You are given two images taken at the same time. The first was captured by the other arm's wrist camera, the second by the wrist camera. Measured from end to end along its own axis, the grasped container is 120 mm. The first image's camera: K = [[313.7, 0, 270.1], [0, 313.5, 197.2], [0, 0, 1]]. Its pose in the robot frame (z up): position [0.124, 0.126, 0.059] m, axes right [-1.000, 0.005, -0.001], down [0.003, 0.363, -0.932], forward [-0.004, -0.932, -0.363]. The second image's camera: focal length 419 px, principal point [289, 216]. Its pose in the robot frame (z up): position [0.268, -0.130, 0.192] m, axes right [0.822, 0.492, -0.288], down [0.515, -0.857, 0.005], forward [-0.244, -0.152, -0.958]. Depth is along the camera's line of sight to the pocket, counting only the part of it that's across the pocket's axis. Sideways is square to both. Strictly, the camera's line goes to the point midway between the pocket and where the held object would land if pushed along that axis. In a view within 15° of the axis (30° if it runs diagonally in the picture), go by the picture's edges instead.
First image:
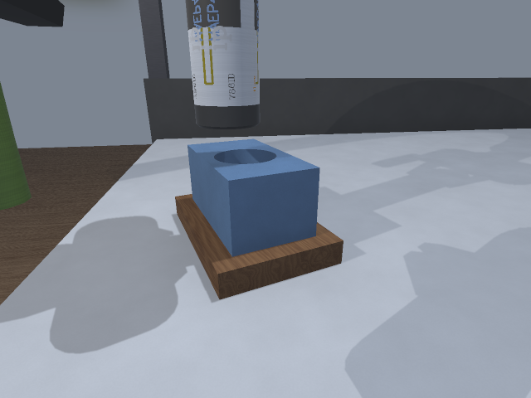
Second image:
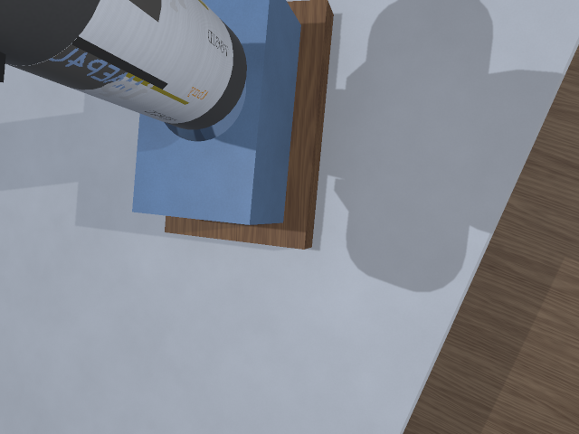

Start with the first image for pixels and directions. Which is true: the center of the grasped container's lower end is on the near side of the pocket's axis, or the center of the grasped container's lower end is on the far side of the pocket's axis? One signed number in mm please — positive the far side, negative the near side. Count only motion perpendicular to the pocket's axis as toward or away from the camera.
-4
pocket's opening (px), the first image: [245, 155]
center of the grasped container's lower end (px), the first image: [228, 124]
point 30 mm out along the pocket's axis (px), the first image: [244, 118]
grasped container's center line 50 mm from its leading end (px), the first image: [225, 54]
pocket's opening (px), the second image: [199, 91]
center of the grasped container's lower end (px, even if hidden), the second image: [197, 75]
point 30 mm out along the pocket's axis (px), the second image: [167, 72]
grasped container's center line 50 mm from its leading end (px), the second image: [123, 28]
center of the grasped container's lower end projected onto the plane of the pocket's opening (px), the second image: [223, 92]
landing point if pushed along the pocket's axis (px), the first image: [230, 157]
